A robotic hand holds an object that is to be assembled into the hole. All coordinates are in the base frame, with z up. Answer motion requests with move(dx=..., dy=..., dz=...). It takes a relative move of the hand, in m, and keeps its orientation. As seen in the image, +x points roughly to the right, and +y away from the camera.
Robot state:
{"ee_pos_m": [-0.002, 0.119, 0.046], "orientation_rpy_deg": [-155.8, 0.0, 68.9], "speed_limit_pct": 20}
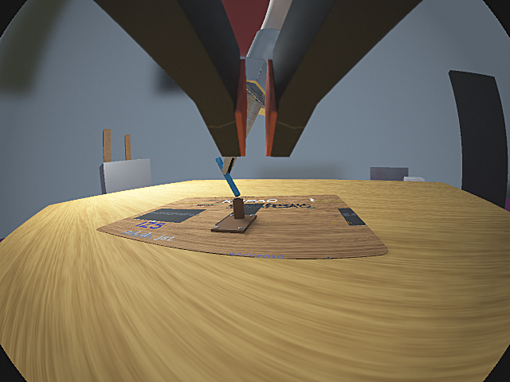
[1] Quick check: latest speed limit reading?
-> 20%
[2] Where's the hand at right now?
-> [-0.002, 0.119, 0.046]
